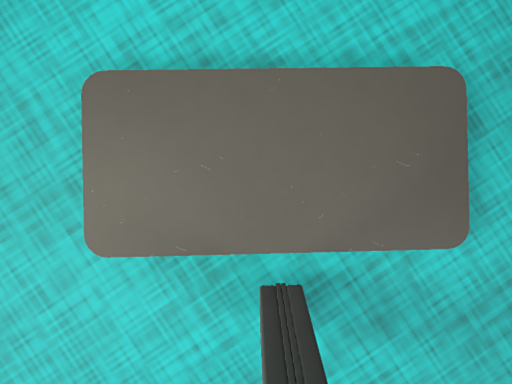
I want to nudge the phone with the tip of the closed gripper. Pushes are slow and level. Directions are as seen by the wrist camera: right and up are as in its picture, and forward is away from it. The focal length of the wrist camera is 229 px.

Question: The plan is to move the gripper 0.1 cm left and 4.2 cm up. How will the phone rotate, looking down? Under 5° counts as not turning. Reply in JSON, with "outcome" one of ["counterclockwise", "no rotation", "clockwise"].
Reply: {"outcome": "no rotation"}
